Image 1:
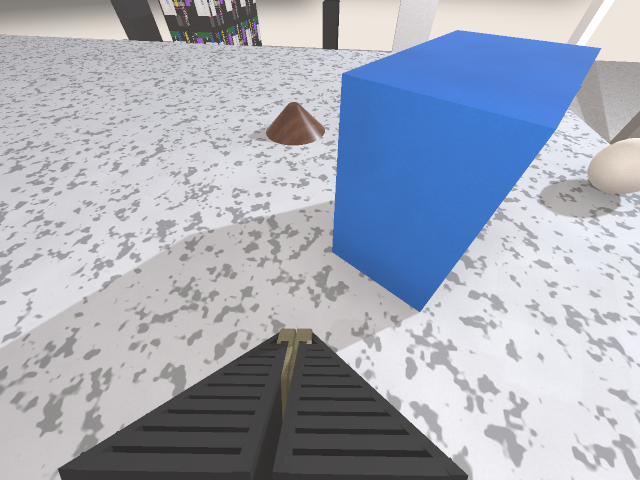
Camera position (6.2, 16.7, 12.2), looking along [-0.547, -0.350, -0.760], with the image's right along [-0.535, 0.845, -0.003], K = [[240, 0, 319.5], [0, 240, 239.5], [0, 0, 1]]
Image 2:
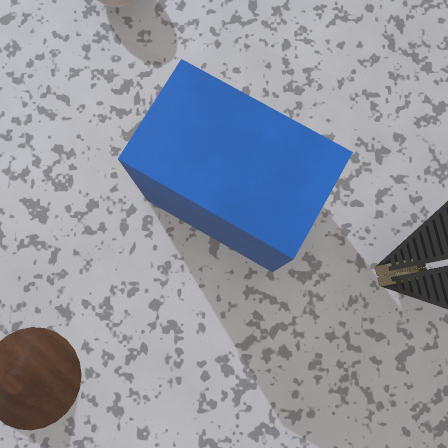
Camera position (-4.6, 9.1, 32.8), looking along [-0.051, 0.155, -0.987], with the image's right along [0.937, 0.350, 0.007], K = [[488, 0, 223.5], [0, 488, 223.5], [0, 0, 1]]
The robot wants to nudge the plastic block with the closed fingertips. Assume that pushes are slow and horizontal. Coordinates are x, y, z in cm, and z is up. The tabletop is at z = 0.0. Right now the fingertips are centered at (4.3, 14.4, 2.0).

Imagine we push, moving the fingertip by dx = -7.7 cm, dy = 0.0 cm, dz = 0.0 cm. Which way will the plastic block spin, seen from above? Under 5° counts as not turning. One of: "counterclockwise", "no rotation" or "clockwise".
clockwise
